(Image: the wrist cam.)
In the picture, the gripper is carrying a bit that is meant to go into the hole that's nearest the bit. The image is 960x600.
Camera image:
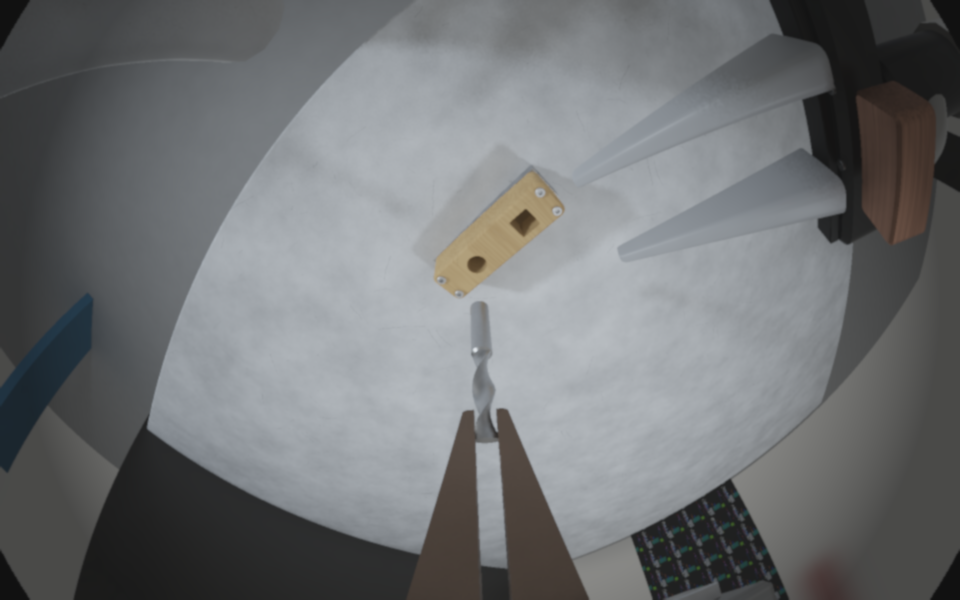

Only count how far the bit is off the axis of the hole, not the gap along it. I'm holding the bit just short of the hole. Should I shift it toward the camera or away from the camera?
I should shift it toward the camera.
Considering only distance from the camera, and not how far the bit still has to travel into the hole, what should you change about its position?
Move it closer to the camera
